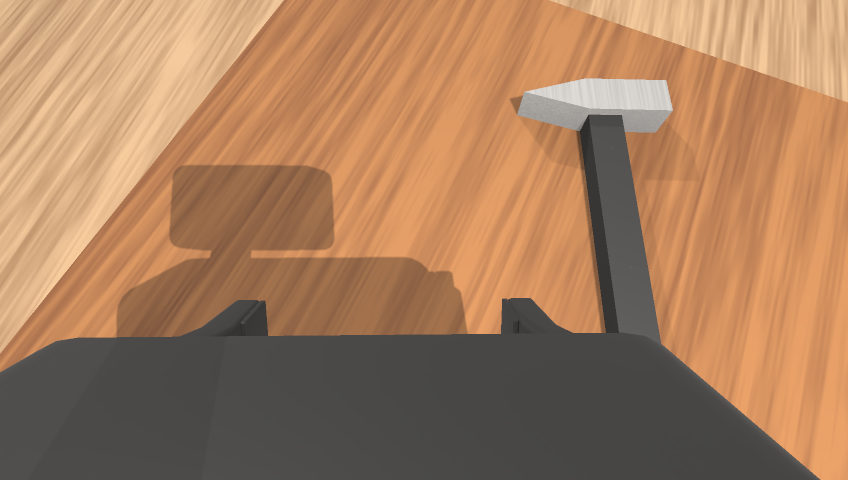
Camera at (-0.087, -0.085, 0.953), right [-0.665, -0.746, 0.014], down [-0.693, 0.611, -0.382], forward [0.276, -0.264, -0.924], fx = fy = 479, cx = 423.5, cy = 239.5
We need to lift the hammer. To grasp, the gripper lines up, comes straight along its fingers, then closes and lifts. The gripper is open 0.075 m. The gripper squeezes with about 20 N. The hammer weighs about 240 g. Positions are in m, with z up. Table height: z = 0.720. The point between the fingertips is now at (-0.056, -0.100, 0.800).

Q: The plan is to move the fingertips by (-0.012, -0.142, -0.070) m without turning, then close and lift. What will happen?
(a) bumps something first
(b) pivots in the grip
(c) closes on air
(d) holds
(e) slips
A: d

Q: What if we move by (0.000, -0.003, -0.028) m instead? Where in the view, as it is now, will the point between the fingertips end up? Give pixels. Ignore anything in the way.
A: (396, 335)

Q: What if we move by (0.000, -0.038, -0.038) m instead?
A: (459, 286)
